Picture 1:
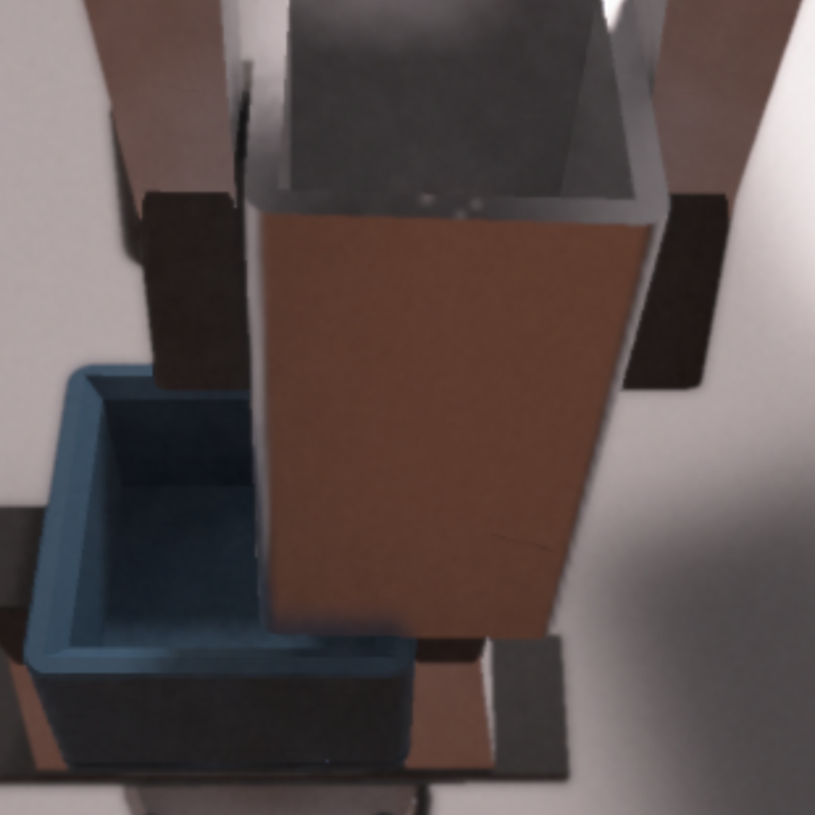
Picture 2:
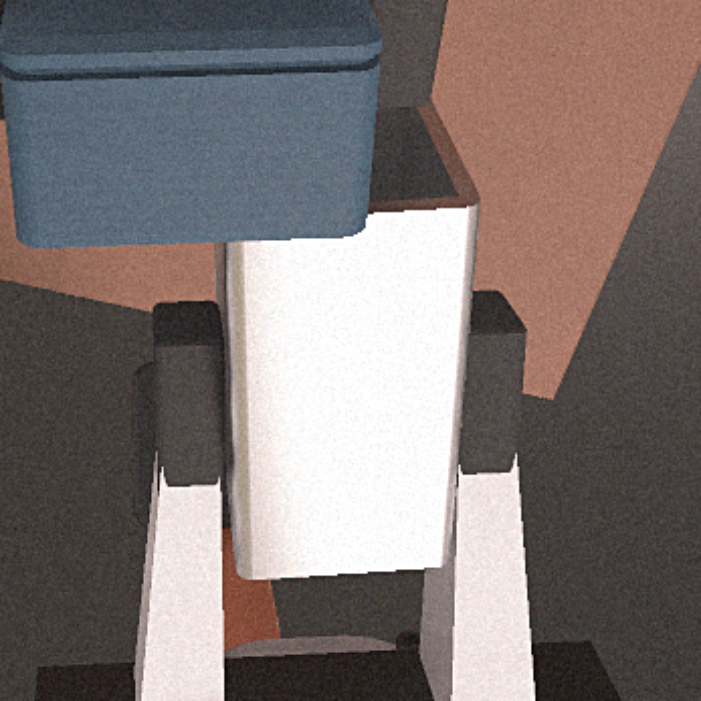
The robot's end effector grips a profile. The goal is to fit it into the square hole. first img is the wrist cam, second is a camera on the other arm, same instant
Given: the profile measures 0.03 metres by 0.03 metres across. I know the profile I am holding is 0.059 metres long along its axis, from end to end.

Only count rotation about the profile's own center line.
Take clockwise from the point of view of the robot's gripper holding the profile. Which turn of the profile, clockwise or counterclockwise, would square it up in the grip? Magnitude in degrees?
0°
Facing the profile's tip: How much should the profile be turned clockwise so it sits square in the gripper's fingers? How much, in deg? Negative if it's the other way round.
0
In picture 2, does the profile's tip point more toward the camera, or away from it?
toward
